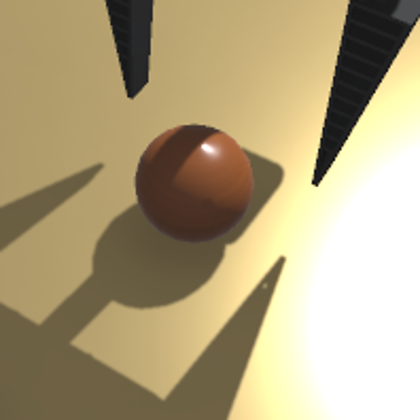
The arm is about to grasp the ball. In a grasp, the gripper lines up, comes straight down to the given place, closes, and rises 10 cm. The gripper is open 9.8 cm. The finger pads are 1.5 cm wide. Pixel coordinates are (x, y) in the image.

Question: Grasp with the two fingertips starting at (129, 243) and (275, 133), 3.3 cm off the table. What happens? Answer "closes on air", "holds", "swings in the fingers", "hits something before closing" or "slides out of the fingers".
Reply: holds
